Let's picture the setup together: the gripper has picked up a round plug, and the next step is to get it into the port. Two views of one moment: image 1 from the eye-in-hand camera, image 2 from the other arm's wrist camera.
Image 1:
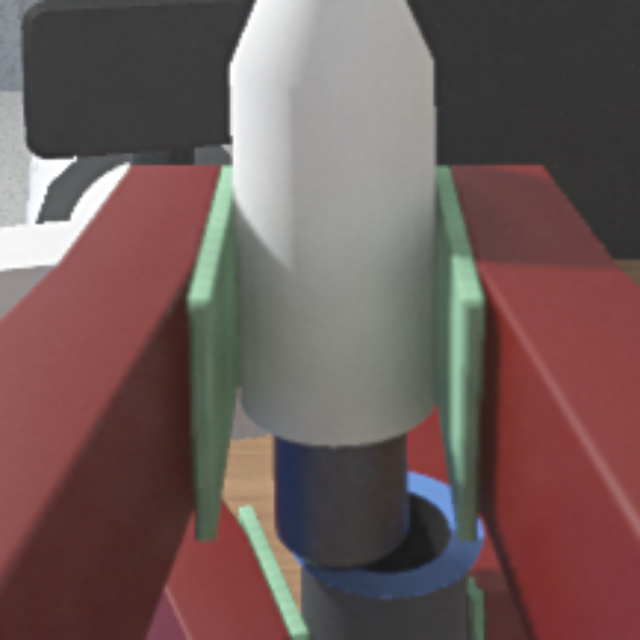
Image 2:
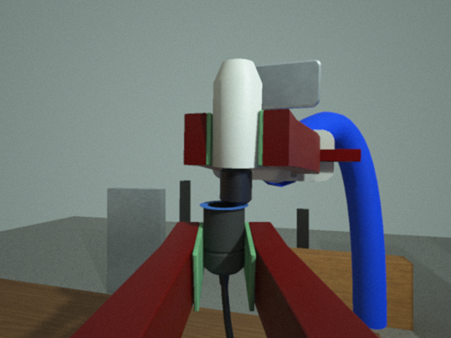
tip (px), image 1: (342, 541)
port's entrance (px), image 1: (384, 528)
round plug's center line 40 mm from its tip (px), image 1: (332, 104)
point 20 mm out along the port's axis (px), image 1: (384, 320)
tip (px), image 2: (235, 203)
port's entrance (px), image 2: (224, 204)
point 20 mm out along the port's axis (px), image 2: (224, 150)
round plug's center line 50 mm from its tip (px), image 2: (237, 65)
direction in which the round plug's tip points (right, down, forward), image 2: [-0.01, 1.00, 0.09]
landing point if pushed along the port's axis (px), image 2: (235, 204)
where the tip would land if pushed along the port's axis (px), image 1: (342, 544)

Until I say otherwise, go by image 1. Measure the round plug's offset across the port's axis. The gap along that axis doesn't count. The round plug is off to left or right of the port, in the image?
Left

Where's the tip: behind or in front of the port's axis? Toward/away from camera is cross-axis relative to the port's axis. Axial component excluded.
in front

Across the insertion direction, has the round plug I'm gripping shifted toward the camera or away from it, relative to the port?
It has shifted toward the camera.
